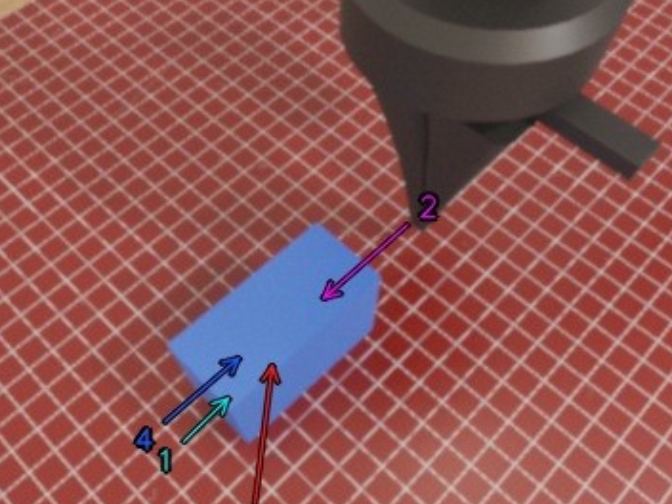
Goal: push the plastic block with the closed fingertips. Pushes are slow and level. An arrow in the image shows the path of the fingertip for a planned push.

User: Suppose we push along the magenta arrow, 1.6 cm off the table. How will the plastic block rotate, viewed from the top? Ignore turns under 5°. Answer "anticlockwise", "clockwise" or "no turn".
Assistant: no turn
